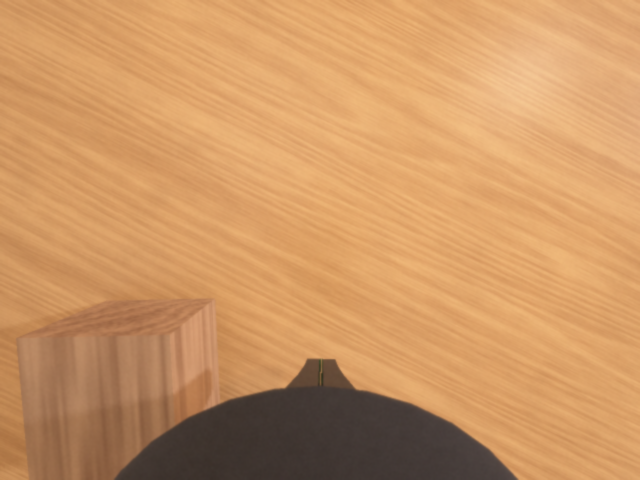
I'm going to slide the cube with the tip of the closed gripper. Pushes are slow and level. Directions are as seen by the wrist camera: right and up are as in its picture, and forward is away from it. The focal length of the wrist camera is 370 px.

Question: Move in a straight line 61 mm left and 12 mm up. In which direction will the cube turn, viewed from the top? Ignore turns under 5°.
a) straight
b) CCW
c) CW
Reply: b

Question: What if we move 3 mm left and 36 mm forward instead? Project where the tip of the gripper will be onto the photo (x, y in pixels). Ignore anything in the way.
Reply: (315, 343)

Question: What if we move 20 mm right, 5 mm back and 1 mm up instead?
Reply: (374, 371)

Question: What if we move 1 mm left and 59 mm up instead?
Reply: (318, 217)

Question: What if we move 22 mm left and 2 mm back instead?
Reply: (263, 370)

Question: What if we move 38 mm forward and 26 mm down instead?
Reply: (320, 394)

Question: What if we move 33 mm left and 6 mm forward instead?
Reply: (239, 363)

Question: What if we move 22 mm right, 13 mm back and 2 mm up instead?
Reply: (384, 376)

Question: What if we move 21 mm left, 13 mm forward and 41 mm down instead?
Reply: (270, 455)
